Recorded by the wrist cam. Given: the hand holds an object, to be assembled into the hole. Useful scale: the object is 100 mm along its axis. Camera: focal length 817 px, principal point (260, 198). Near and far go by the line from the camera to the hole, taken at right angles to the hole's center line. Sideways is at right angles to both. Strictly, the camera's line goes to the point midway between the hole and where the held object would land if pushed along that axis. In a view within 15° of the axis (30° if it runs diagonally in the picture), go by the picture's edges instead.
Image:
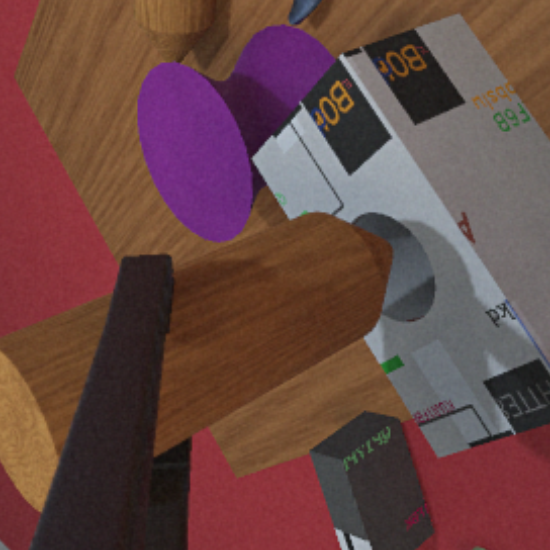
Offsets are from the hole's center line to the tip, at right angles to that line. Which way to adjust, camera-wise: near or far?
Far.
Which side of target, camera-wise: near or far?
Near.
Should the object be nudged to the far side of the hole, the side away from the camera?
Yes
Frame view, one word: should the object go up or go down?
down
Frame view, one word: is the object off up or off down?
up
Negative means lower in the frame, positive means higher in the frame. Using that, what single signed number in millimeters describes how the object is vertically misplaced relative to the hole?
+4 mm
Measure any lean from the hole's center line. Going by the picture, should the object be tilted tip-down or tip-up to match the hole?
tip-up
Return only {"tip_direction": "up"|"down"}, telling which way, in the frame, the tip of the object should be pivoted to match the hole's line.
{"tip_direction": "up"}
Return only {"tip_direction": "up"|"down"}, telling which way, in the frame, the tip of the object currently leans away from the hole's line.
{"tip_direction": "down"}
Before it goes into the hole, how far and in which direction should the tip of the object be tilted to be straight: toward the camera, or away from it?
4° toward the camera
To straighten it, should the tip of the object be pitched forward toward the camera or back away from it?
The tip should be pitched forward toward the camera.
